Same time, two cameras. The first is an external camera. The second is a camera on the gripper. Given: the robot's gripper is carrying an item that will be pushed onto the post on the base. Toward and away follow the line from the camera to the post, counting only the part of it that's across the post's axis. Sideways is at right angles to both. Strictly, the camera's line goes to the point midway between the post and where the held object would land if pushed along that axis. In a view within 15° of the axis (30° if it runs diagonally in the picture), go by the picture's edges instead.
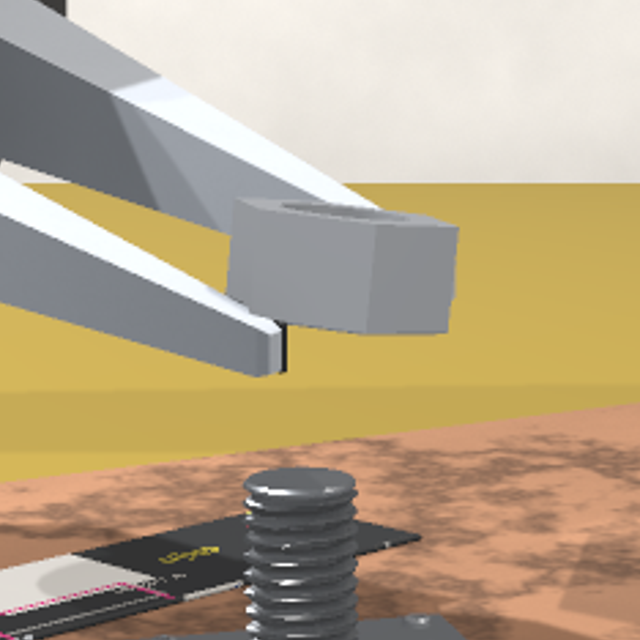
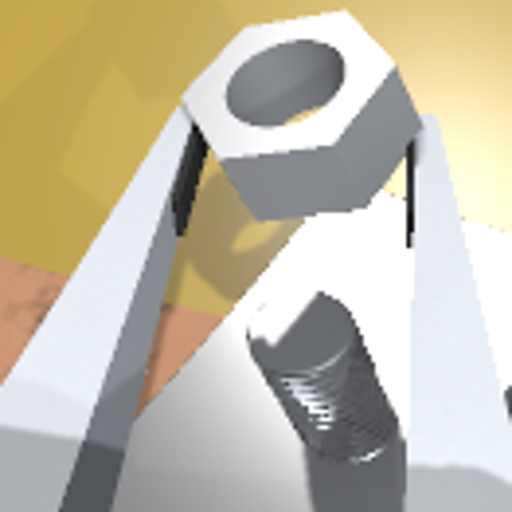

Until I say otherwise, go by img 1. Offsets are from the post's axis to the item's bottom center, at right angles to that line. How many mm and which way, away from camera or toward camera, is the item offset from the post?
16.2 mm toward the camera.
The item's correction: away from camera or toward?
Away from the camera.
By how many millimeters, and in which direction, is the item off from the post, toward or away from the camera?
16.2 mm toward the camera
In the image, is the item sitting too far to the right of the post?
Yes
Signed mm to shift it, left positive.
5.0 mm
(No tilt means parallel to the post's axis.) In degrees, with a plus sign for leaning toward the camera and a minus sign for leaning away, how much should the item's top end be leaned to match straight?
+3°
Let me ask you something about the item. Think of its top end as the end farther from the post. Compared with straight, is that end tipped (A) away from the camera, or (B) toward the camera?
A
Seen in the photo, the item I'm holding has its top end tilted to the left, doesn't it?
No
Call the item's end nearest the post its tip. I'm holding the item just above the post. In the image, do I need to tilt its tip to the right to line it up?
Yes
